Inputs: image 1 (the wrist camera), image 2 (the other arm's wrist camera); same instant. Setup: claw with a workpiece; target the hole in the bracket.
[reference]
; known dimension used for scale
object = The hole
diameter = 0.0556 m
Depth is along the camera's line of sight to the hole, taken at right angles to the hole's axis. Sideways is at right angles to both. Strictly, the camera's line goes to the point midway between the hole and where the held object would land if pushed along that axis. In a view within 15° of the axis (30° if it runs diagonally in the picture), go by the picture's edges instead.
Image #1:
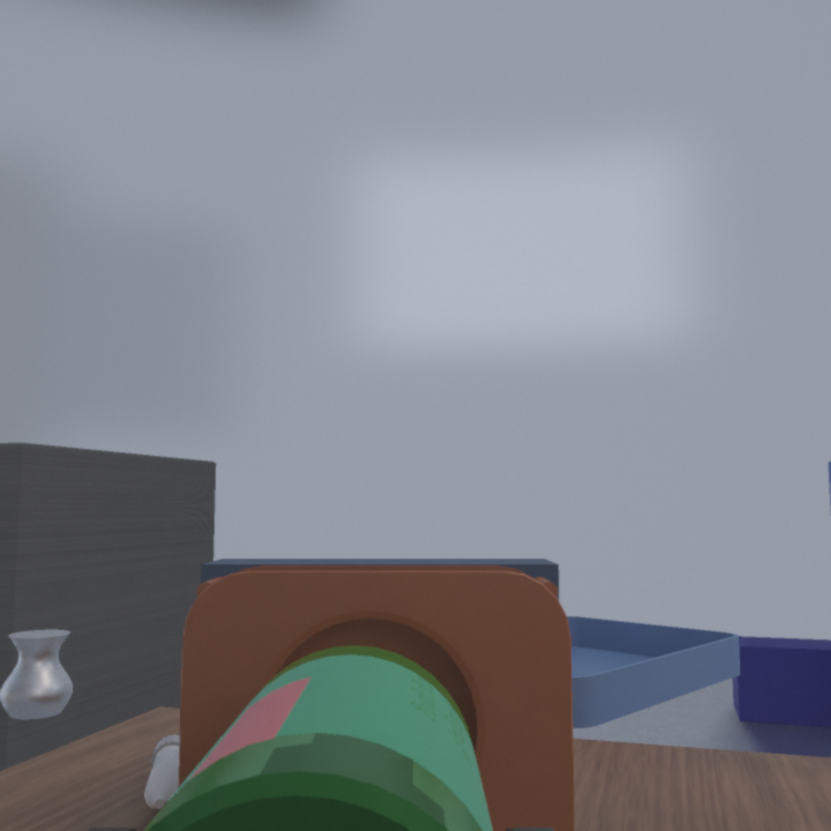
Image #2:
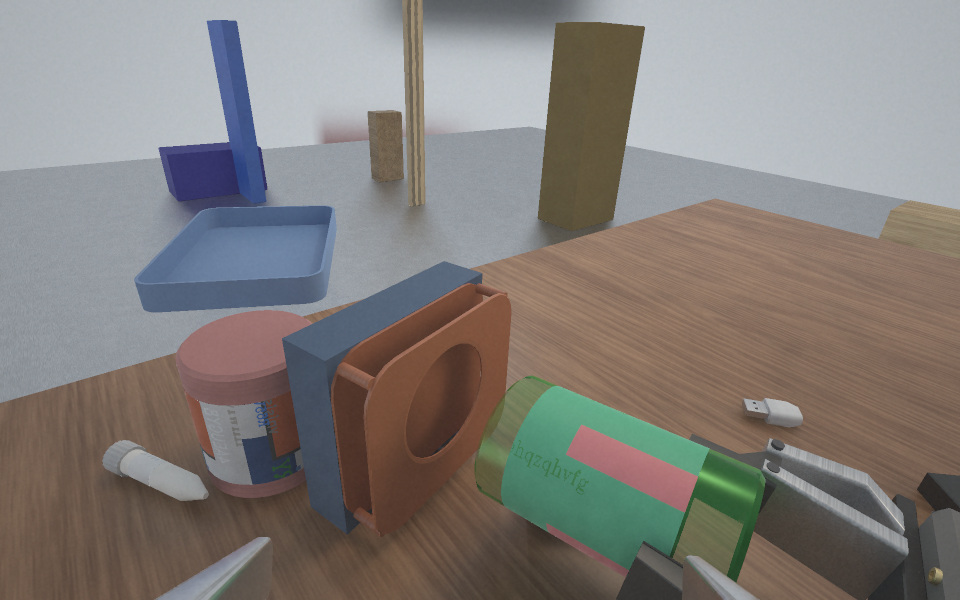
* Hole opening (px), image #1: [369, 729]
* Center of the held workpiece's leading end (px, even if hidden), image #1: [353, 767]
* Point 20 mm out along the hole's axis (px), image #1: [364, 752]
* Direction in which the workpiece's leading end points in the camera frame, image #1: [0.00, 0.11, 0.99]
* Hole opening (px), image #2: [448, 401]
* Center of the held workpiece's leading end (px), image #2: [507, 432]
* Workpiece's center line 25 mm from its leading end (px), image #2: [561, 458]
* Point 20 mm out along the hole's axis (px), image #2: [484, 419]
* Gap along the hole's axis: 32.5 mm
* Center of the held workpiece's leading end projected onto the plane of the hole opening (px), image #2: [446, 402]
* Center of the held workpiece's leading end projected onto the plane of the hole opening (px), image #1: [363, 727]
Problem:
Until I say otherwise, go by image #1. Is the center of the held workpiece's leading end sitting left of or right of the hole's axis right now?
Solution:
Left
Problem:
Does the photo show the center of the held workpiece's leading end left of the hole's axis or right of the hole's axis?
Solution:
Left
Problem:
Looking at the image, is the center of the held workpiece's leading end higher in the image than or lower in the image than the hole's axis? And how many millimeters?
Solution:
0.5 mm higher
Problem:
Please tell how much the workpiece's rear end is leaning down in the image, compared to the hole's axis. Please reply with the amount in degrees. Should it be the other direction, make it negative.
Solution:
0.0
